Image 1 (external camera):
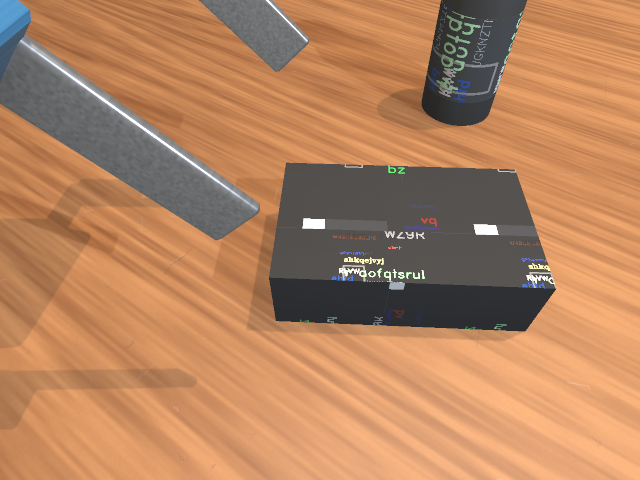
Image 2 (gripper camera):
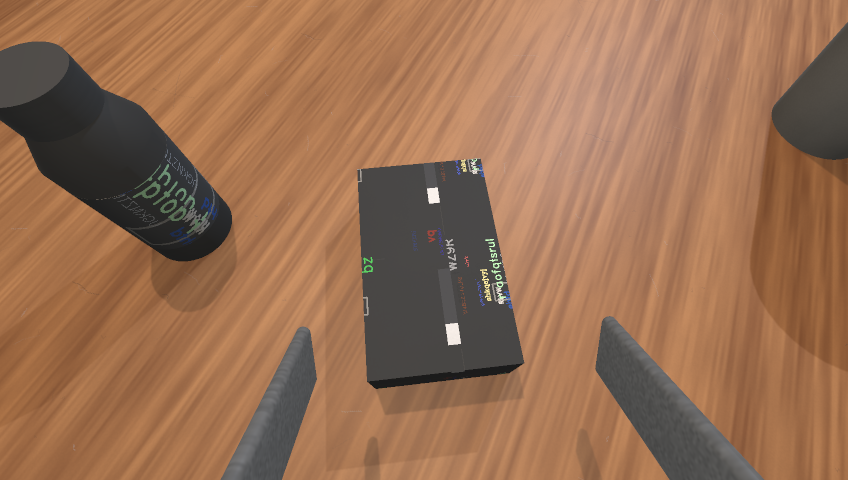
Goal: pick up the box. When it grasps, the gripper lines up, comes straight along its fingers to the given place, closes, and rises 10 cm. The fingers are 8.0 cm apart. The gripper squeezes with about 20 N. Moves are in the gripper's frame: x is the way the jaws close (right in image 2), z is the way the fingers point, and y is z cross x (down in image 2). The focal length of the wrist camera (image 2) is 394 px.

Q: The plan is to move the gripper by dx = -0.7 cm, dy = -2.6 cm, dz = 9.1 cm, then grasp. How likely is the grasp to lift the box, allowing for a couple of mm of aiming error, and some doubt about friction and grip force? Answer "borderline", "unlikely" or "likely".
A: likely
